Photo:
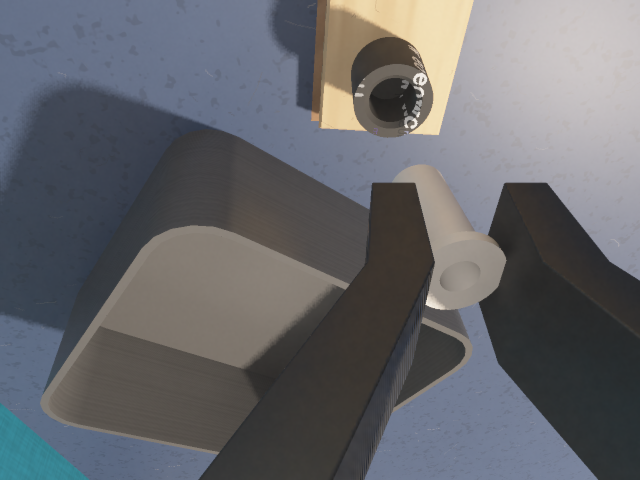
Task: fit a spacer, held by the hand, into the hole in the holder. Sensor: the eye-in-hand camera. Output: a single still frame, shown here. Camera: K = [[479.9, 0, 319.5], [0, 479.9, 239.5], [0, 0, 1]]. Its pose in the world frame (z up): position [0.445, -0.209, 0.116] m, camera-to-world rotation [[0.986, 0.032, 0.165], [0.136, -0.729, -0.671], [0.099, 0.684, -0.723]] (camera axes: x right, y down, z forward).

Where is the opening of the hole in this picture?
[393, 102]

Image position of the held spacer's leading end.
[416, 188]

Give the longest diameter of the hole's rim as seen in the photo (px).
49 px

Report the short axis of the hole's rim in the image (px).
43 px

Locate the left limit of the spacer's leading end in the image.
[390, 197]

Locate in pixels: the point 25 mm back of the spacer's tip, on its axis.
[459, 275]

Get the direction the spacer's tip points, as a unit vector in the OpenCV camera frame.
[-0.11, -0.62, 0.78]

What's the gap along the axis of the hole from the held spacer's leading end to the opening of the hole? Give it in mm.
38 mm

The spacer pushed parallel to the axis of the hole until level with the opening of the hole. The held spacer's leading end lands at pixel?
[395, 97]

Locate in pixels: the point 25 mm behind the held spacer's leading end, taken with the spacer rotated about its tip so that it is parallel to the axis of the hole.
[438, 285]

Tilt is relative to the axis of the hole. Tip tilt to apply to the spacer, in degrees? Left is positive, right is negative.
-8°

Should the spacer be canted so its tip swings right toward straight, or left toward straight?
Right

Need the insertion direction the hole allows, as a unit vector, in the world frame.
[0.11, 0.01, -0.99]

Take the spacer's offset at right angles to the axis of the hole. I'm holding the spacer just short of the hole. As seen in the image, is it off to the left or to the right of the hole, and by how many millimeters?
To the right, 1 mm

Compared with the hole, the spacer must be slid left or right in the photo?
Left

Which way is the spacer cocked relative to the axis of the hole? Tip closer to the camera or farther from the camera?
Farther

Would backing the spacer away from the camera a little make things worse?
No

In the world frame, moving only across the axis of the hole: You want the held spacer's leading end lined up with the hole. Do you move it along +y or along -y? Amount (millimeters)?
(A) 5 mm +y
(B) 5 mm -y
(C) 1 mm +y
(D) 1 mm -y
D

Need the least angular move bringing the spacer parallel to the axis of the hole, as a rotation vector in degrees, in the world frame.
[5, -6, 1]
